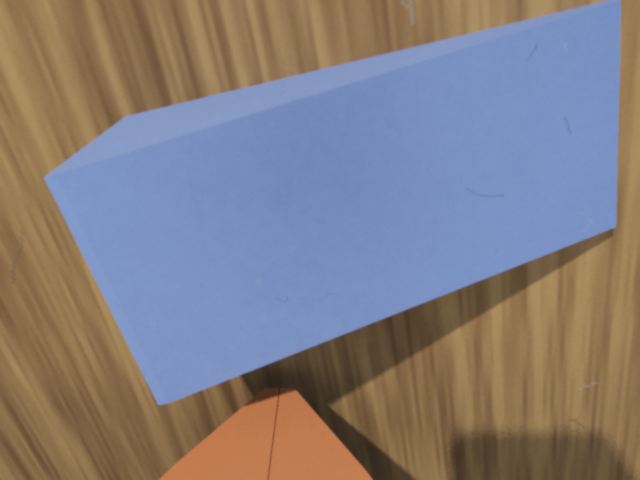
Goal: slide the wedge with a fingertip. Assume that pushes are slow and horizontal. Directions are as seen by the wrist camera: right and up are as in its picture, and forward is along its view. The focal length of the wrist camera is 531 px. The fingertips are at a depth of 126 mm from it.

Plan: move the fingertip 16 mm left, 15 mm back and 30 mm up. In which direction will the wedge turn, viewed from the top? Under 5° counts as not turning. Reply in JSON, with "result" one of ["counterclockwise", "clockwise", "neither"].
{"result": "clockwise"}
